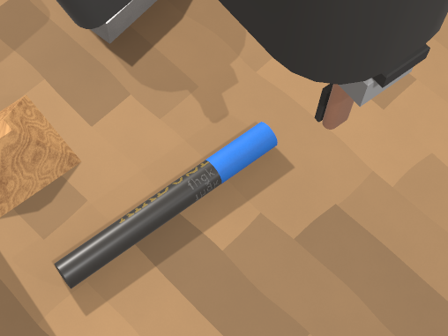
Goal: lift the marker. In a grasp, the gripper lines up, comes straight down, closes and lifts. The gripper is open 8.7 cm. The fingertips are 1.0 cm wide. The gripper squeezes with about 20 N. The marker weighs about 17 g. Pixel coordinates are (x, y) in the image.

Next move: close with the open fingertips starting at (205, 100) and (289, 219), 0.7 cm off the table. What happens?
It's held firmly, and lifts cleanly.
